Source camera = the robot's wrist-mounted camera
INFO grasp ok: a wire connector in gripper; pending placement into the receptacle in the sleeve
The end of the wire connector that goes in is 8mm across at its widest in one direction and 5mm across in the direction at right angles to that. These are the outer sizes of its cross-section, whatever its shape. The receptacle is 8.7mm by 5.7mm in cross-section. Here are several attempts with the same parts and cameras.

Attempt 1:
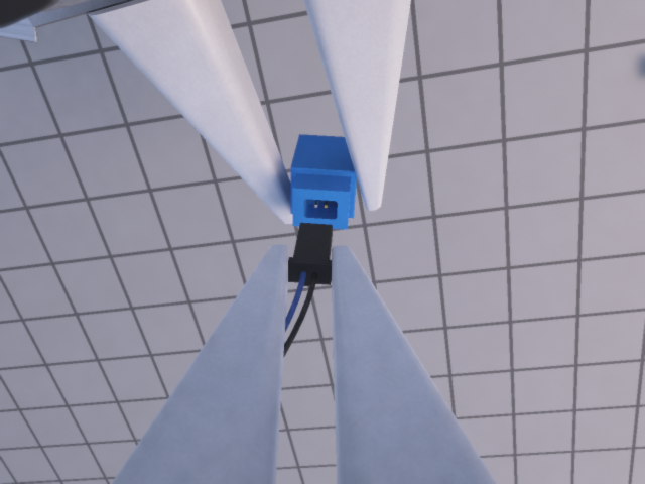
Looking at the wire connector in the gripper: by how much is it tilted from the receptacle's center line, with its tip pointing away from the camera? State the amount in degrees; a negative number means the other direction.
0

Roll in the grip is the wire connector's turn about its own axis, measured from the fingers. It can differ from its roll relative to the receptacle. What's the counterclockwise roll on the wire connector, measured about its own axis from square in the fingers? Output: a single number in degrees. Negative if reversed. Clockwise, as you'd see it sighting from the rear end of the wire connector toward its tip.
0

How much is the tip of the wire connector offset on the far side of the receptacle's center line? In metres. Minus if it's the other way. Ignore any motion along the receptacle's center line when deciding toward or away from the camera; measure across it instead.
0.000

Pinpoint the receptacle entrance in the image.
(320, 209)

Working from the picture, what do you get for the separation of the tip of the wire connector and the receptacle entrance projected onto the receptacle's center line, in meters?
0.010

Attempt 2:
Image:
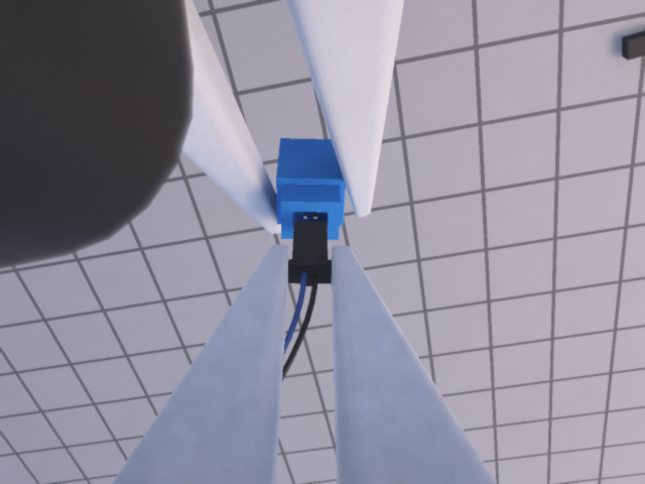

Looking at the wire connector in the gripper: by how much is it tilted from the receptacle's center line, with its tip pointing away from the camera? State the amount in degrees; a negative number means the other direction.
0

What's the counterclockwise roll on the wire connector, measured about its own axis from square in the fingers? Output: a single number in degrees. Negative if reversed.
0

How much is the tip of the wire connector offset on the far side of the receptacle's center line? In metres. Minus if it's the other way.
0.000

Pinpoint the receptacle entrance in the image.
(310, 221)

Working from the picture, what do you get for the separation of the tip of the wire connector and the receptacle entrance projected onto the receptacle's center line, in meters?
0.003

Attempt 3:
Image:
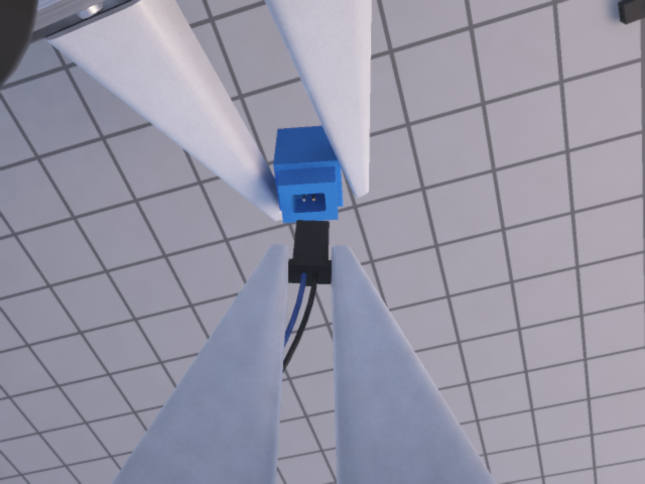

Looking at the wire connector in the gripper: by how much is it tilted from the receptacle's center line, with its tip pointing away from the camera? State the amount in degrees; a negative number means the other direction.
-2

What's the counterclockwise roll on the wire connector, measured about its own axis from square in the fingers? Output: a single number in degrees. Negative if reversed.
0

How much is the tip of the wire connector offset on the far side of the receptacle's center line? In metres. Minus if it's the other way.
0.001

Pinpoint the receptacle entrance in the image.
(308, 203)

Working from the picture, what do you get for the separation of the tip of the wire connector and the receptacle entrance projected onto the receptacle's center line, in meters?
0.010

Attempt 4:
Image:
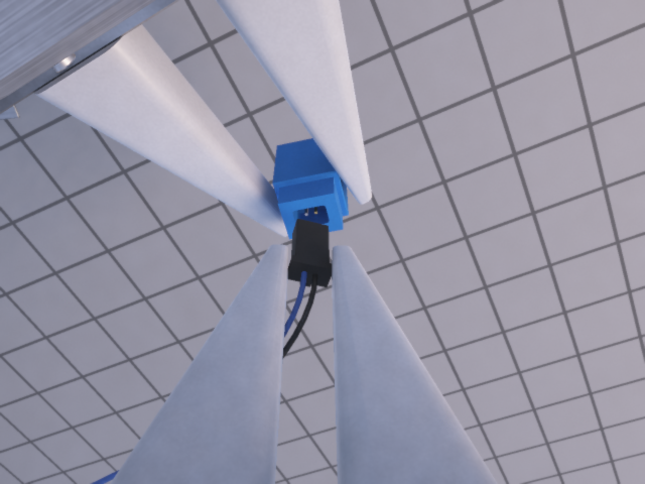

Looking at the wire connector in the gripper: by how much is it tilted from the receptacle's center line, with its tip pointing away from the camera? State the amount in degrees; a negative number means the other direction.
0

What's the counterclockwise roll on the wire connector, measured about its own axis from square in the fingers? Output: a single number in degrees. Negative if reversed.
-15

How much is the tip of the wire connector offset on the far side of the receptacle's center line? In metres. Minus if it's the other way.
-0.002

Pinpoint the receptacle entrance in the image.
(311, 216)

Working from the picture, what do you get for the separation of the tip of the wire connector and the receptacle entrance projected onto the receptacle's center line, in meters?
0.008

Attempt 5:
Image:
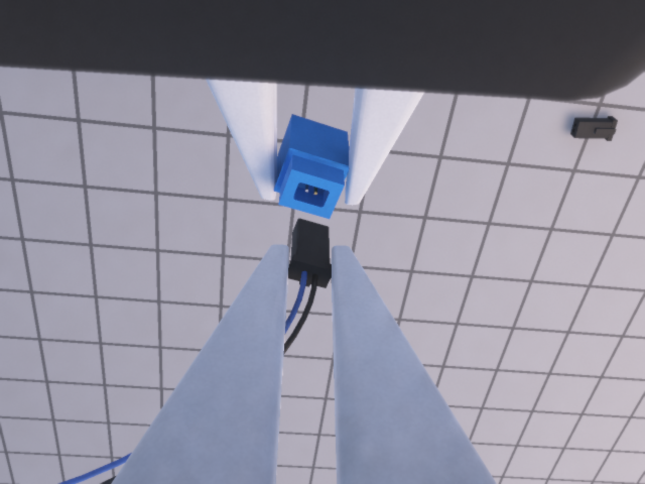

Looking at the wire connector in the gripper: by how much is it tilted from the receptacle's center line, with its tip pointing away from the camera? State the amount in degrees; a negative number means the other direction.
0

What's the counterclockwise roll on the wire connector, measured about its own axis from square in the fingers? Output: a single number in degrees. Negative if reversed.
-18

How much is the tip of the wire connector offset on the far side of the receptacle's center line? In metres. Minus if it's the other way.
0.000

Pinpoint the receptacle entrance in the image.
(311, 195)

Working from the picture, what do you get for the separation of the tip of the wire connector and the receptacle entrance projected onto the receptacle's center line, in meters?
0.015

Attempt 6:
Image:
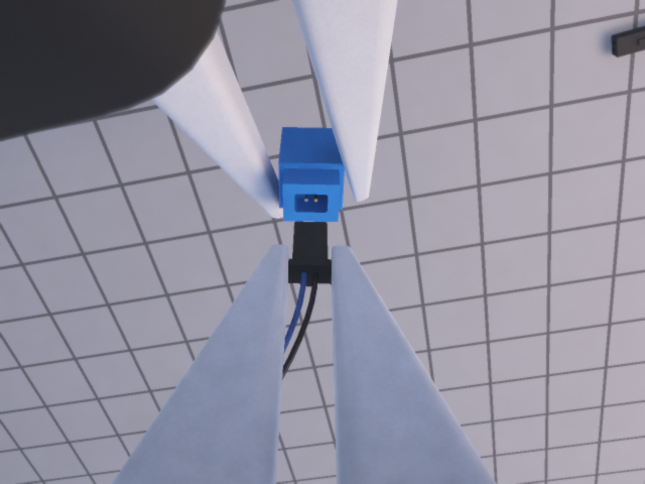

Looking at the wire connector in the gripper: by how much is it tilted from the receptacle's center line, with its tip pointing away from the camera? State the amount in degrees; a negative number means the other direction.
0

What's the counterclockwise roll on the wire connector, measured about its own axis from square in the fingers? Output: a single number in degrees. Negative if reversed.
0

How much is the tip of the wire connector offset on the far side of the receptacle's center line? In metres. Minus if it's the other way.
0.000

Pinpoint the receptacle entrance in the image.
(311, 203)

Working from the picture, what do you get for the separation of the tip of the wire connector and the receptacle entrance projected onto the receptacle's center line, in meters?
0.011

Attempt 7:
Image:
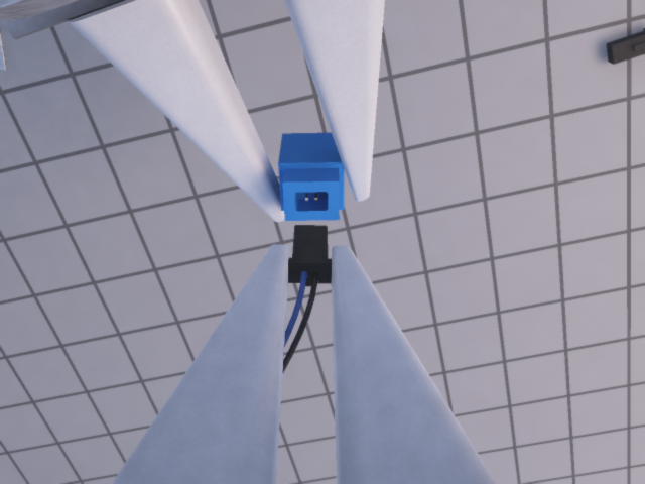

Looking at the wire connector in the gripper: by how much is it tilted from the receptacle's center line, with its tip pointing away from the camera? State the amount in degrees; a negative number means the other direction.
0

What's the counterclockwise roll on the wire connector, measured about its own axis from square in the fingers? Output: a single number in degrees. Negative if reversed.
0

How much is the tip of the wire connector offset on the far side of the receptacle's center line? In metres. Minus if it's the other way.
0.002

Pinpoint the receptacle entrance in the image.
(311, 201)

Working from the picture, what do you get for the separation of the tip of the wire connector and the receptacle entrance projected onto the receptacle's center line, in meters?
0.013

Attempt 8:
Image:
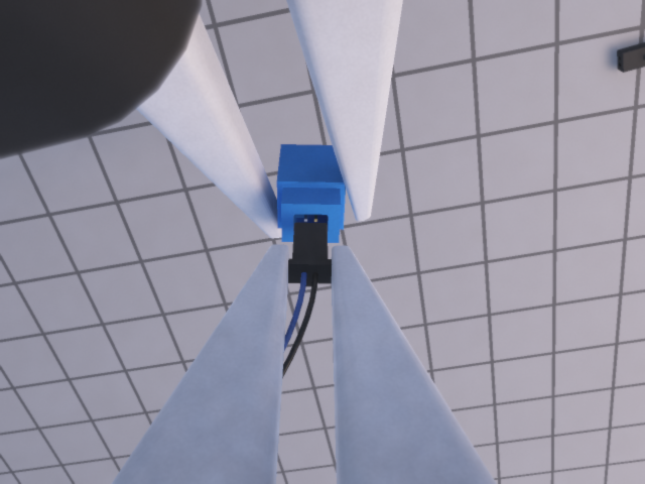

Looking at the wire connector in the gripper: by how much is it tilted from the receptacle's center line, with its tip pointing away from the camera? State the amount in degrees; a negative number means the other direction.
0

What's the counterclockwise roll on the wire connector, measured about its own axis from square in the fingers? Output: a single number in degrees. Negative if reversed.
0

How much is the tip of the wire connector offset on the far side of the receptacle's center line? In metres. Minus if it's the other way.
0.000

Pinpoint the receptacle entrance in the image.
(310, 223)

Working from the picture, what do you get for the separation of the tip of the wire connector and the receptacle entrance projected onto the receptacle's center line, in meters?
0.003
